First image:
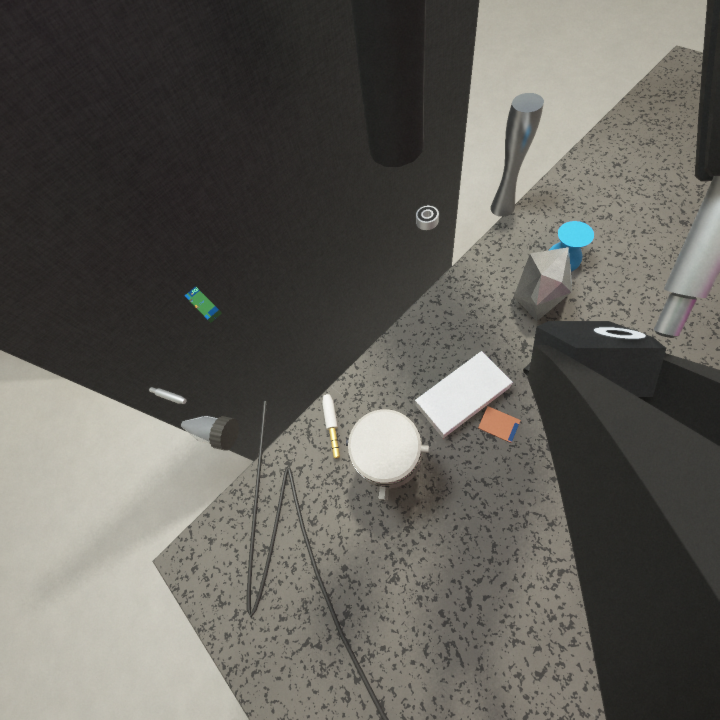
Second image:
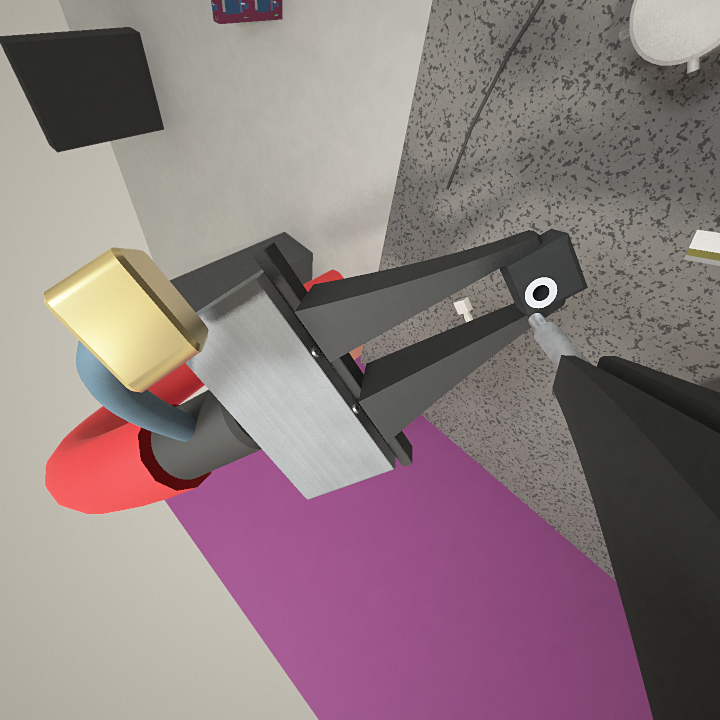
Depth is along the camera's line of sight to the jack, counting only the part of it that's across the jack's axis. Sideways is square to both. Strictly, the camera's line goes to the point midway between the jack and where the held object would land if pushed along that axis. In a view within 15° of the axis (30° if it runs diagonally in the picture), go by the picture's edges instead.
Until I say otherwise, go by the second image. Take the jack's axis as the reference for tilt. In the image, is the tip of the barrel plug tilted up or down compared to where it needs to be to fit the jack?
up
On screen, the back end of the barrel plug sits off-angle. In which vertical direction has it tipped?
Down
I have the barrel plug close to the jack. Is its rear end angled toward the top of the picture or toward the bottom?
Bottom
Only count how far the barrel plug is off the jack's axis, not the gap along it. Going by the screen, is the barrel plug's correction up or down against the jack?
The correction is up on the screen.
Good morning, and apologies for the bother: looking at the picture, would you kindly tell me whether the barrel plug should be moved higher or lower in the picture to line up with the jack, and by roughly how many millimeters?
Higher, by 9.7 mm
